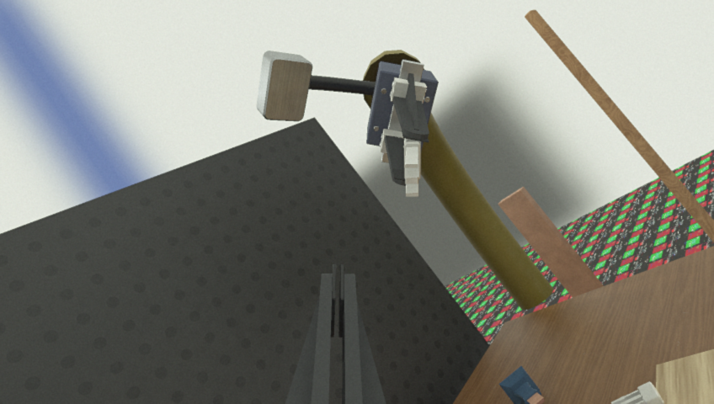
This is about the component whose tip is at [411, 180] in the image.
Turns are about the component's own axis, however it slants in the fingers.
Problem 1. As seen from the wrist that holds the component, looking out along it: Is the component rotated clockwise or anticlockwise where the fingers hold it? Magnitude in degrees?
Clockwise, 14°
